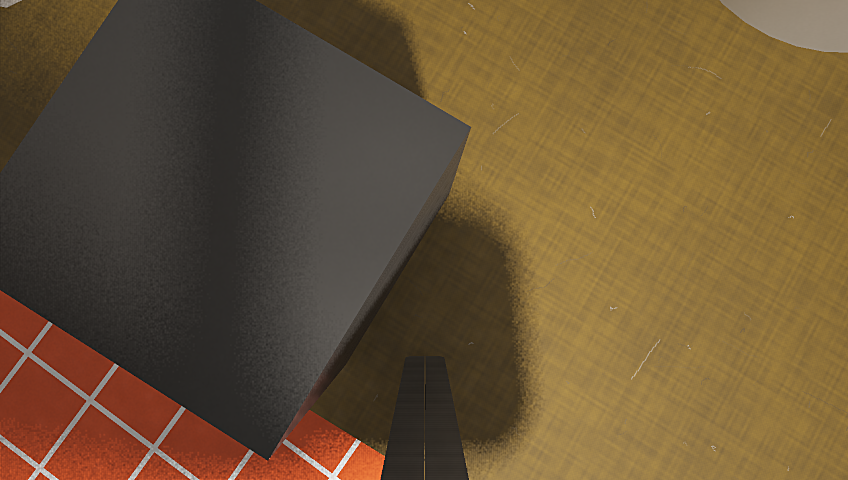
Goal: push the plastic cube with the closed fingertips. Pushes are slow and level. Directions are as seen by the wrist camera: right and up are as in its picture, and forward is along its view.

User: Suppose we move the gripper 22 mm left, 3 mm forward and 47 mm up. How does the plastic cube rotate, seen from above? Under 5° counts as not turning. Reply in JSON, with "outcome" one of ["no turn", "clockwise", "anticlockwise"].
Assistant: {"outcome": "anticlockwise"}

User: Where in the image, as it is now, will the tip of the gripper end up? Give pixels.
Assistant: (351, 204)
